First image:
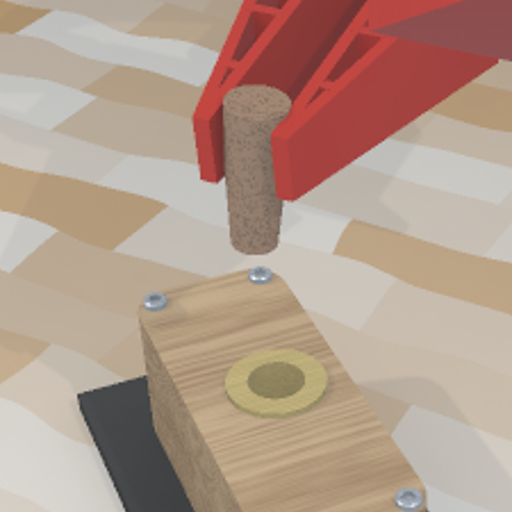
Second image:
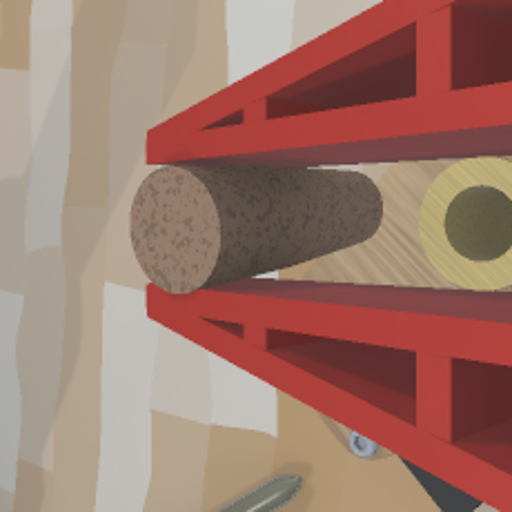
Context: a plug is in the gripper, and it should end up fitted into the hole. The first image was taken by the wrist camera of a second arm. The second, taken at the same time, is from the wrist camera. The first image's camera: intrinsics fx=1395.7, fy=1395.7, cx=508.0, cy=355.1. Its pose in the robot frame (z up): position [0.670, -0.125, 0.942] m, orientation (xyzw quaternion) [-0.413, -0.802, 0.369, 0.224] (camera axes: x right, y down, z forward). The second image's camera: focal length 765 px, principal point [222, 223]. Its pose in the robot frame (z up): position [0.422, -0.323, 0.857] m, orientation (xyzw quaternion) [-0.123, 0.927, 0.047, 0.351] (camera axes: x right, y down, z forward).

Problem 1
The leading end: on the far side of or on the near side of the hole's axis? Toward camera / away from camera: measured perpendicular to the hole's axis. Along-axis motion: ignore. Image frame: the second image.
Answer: far side

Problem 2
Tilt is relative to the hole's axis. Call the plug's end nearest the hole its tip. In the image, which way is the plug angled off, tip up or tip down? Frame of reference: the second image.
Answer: Tip up

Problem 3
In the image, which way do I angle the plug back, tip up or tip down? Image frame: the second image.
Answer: Tip down

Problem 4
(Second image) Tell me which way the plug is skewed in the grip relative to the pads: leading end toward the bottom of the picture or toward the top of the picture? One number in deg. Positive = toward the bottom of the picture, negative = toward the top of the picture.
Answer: -5

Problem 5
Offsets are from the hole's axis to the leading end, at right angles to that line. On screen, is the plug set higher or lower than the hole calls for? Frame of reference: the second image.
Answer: higher
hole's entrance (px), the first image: [276, 380]
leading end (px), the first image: [254, 241]
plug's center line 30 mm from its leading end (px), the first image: [256, 127]
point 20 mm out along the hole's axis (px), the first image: [272, 315]
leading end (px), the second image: [350, 207]
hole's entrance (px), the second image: [480, 223]
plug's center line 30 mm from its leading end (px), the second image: [210, 225]
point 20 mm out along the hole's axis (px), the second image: [430, 223]
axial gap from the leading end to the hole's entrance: 41.6 mm
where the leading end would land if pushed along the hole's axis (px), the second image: [471, 211]
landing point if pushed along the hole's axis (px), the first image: [264, 382]
